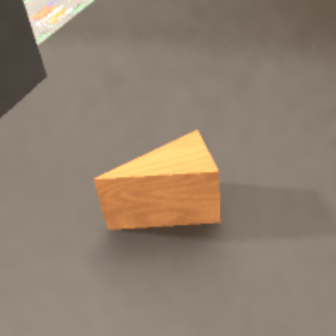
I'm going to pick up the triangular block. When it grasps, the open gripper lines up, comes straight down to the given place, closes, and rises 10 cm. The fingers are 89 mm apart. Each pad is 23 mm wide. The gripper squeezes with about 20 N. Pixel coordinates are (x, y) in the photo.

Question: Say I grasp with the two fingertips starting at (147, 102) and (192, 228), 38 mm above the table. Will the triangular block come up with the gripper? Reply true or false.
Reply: false
